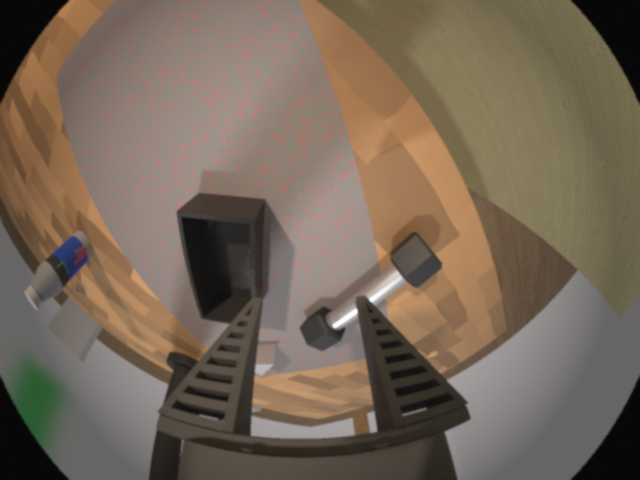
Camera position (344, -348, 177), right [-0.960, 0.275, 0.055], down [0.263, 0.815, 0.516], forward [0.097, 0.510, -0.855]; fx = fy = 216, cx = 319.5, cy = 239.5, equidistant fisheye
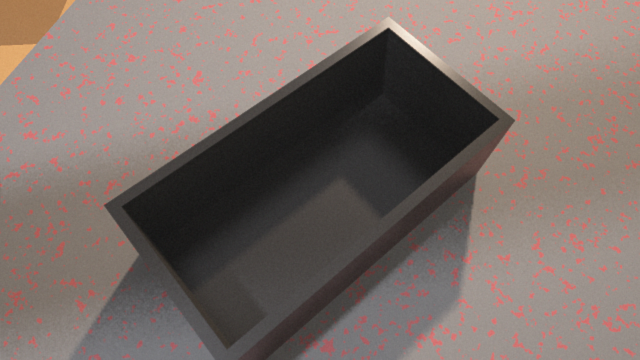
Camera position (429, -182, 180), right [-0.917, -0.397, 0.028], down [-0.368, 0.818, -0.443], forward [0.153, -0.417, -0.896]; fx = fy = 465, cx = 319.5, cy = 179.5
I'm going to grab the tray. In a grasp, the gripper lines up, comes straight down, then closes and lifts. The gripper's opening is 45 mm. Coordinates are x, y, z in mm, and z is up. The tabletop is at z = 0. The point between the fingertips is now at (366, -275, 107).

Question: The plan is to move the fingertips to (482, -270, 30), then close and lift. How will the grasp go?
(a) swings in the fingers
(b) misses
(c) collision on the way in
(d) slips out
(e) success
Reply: e

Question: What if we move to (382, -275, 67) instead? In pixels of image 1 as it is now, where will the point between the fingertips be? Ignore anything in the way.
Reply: (284, 259)

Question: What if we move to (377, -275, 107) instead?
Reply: (287, 305)
